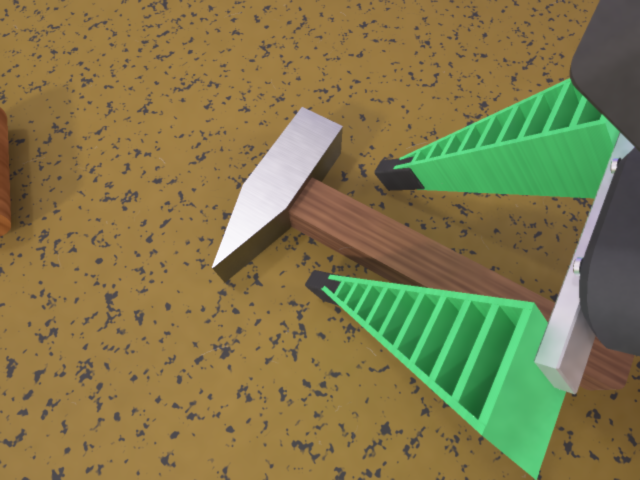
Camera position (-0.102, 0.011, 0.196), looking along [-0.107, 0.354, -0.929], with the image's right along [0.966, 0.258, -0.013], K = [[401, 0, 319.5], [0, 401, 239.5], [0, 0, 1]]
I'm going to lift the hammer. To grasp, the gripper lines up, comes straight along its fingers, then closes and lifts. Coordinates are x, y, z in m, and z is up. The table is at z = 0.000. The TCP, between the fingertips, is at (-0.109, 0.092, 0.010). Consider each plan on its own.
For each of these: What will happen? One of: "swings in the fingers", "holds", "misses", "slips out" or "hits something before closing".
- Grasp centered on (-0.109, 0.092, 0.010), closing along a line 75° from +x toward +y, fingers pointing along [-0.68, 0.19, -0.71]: holds
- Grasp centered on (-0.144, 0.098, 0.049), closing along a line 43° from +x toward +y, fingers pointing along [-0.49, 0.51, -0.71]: misses
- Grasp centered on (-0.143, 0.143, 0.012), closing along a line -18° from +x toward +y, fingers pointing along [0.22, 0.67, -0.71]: holds
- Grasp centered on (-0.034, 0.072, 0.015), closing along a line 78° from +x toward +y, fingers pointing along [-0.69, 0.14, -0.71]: swings in the fingers
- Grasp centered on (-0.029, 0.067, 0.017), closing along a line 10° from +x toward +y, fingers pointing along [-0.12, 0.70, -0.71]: hits something before closing
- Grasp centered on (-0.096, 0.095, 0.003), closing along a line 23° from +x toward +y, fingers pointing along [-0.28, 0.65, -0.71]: hits something before closing
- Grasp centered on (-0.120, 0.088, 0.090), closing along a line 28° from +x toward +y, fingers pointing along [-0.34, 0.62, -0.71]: misses
